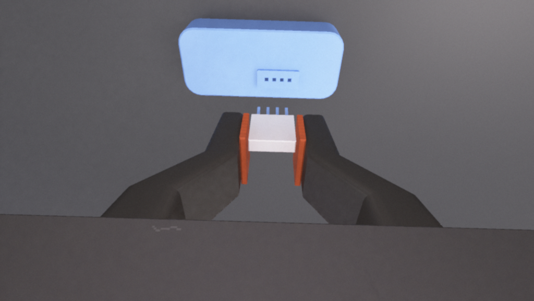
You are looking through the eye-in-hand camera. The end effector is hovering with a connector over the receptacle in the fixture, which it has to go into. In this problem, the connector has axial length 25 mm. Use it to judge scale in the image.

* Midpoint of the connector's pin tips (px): (272,108)
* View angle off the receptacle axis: 24 degrees
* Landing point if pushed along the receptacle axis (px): (273,78)

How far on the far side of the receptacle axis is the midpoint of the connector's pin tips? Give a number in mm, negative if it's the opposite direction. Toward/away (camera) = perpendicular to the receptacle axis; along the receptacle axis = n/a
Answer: -0.6

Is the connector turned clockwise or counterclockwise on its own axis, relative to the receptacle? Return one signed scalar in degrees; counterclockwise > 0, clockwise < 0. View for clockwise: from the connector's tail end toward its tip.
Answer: 0

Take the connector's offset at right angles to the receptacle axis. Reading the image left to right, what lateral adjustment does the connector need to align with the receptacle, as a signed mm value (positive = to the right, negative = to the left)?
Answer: +2.1 mm

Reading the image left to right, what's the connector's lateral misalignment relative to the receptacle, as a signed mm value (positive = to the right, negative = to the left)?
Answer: -2.1 mm

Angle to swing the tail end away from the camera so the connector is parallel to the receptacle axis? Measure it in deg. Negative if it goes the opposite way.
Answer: 0
